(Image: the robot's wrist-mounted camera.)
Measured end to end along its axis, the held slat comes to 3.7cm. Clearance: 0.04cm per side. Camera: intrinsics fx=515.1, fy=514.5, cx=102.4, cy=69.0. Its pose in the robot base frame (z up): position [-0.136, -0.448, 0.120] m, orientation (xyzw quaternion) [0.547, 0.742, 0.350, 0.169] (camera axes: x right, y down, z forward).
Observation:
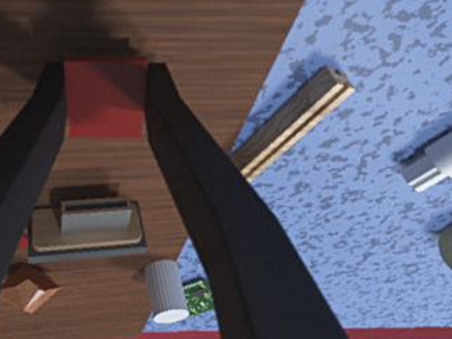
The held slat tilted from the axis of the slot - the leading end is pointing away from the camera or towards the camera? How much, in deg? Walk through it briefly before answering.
If it were straight, the held slat would be seen about 38° from end-on
It's seen about 38° from end-on
Its back end leans 38 - 38 = 0°
So: 0 degrees
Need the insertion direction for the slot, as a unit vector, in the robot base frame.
[0.96, 0.26, 0.00]
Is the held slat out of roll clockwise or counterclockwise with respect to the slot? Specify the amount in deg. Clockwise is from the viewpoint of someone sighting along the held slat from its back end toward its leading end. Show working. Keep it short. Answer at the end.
Across its leading end, its midline runs from [70, 135] to [141, 135]
Matched to the slot, that would run from [70, 139] to [140, 131]
So it's rolled about 8° clockwise
So: 8 degrees clockwise
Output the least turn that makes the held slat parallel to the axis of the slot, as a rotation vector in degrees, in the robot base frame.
[0, 0, -5]
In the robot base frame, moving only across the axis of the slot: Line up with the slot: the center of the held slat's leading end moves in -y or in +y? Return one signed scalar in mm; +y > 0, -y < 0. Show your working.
Move right ≈ 0.4 mm, along [-0.26, 0.93, 0.25]
Move away from the camera ≈ -0.1 mm, along [-0.07, 0.24, -0.97]
y: 0.4 × 0.93 + -0.1 × 0.24 = 0.3 mm
So: 0.3
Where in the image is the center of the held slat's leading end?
[105, 135]
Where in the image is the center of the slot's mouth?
[96, 205]
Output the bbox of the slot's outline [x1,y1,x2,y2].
[64, 199, 127, 211]
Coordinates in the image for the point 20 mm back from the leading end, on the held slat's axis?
[105, 97]
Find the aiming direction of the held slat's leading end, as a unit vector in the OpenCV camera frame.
[0.00, 0.71, 0.71]
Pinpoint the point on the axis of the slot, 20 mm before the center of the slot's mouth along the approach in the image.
[100, 178]
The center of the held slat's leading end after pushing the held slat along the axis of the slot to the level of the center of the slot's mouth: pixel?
[95, 205]
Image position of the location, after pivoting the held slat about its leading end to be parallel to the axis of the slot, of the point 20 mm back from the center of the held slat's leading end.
[111, 96]
